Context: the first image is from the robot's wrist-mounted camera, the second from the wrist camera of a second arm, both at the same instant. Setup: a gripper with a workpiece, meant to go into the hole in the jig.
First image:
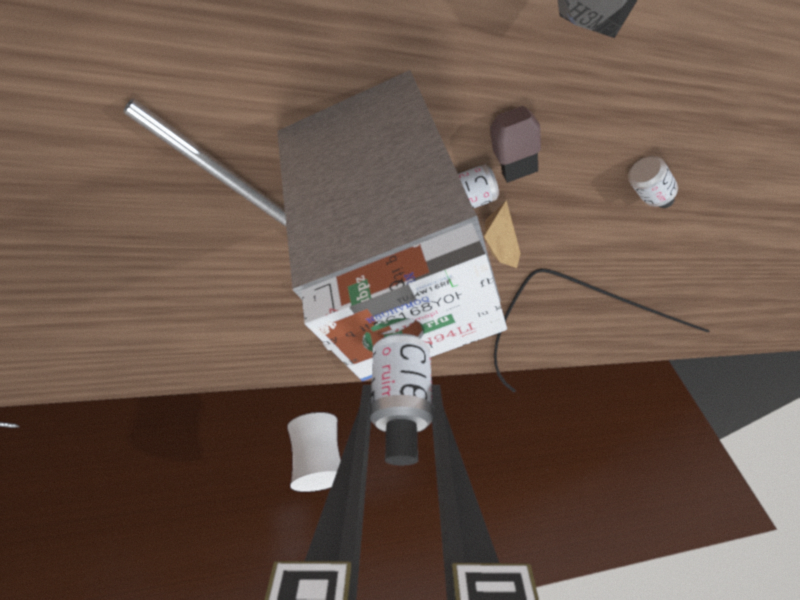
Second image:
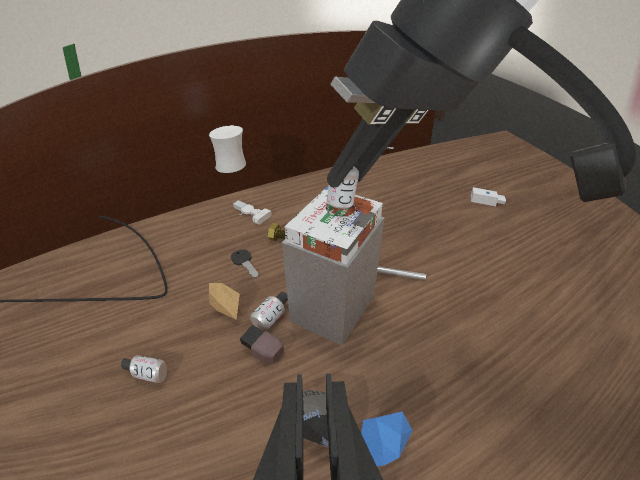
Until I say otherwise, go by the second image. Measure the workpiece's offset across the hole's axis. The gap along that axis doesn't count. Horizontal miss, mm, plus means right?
-1.1 mm
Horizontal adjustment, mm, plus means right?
1.1 mm
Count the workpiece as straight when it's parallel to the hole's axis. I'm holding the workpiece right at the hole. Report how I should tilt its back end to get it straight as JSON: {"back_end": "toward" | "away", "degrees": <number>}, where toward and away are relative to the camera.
{"back_end": "toward", "degrees": 9.7}
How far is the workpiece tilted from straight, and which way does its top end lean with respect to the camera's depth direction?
9.7 degrees, top end away from the camera
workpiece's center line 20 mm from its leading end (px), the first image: (401, 395)
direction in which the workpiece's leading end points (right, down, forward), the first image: [0.01, -0.81, 0.58]
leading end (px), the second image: (339, 203)
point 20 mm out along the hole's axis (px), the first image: (405, 383)
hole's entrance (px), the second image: (340, 207)
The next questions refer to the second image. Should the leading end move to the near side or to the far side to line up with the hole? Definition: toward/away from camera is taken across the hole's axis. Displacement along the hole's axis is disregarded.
far side
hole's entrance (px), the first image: (393, 336)
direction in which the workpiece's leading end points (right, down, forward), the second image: [-0.14, 0.85, 0.51]
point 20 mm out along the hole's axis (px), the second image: (341, 186)
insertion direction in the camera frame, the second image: [0.01, 0.77, 0.64]
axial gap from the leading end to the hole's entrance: 4.8 mm
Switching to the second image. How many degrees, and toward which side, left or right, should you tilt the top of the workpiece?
7.6 degrees, left
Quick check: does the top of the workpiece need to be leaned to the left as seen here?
Yes.
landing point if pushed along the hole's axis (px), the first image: (398, 335)
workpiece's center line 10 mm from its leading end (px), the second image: (341, 192)
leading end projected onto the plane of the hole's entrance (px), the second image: (339, 208)
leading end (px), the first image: (401, 345)
